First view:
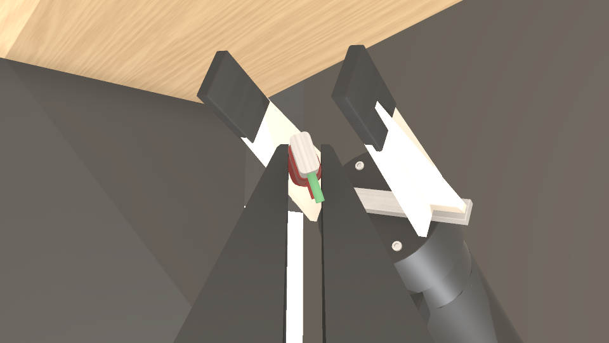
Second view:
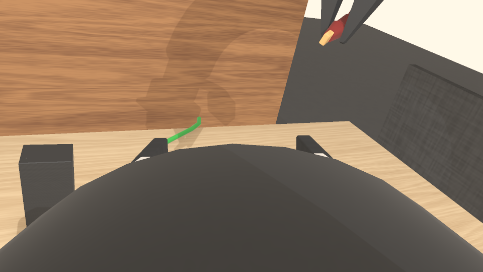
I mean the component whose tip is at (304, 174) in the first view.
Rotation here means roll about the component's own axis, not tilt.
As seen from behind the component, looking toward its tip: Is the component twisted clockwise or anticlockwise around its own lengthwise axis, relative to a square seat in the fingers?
anticlockwise
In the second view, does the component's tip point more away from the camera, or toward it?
toward
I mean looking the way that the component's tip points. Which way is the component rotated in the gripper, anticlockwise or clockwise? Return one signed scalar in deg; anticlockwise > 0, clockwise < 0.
19
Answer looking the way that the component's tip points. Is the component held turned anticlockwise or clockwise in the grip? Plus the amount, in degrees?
anticlockwise, 19°
